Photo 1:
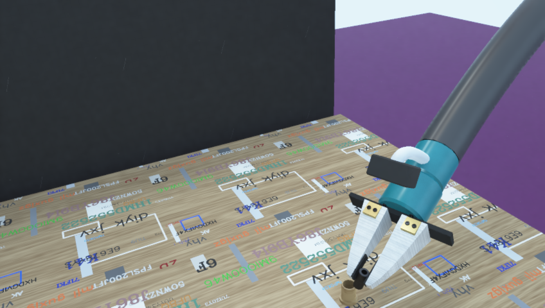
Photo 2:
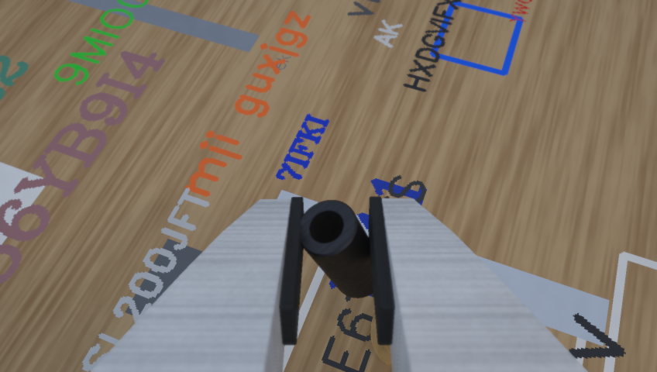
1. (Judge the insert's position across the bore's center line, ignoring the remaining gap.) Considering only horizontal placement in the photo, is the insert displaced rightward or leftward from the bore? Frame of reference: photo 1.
It's displaced rightward.

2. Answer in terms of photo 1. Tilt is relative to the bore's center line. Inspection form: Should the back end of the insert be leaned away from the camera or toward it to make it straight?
The back end should be leaned 9° away from the camera.

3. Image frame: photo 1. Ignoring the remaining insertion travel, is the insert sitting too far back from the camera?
No.

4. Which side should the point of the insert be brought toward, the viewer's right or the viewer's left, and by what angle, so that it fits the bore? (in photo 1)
The viewer's right, 14°
